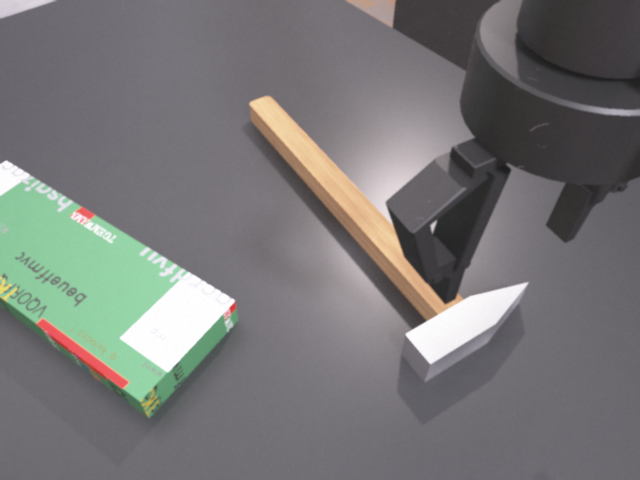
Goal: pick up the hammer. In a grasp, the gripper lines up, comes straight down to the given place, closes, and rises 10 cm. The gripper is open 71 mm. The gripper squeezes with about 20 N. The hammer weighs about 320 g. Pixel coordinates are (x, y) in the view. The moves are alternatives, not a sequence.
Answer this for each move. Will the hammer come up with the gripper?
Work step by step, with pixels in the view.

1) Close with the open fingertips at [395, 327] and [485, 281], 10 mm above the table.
Way in: clear.
The fingers overlap it by 7 mm from their tips.
Width at the pads: 20 mm
Once gripped, the pads press on it head-on.
Weight: about 320 g
Center of mass: [438, 305], 2 mm horizontally from the middle of where it's gripped
The pads can hold that.
Answer: Yes

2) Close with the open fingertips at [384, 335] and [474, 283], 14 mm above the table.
Way in: clear.
The fingers overlap it by 3 mm from their tips.
Width at the pads: 20 mm
Once gripped, the pads press on it head-on.
Weight: about 320 g
Center of mass: [438, 305], 3 mm horizontally from the middle of where it's gripped
The pads can hold that.
Answer: Yes

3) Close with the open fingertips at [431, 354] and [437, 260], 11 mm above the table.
Way in: a finger hits the hammer at [421, 352].
Answer: No

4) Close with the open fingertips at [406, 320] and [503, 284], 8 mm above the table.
Way in: clear.
The fingers overlap it by 14 mm from their tips.
Width at the pads: 20 mm
Once gripped, the pads press on it head-on.
Weight: about 320 g
Center of mass: [438, 305], 4 mm horizontally from the middle of where it's gripped
The pads can hold that.
Answer: Yes

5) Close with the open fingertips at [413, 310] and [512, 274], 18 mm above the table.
Way in: clear.
The fingers overlap it by 4 mm from their tips.
They only catch its edge, so the first finger pushes it aside.
Answer: No

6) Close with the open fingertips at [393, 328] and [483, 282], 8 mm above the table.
Way in: clear.
The fingers overlap it by 9 mm from their tips.
Width at the pads: 20 mm
Once gripped, the pads press on it head-on.
Weight: about 320 g
Center of mass: [438, 305], 3 mm horizontally from the middle of where it's gripped
The pads can hold that.
Answer: Yes
